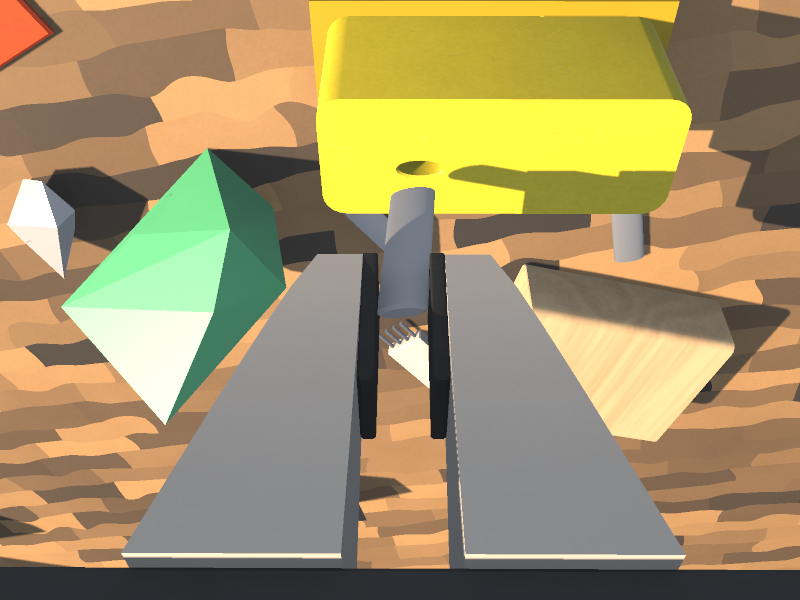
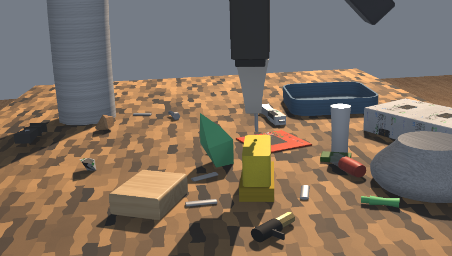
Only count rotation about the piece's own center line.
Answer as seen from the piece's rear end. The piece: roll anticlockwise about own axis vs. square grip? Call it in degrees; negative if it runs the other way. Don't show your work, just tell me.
14
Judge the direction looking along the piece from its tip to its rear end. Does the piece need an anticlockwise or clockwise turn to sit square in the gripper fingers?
Anticlockwise
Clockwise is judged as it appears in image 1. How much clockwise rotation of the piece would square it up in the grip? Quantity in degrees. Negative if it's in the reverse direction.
14
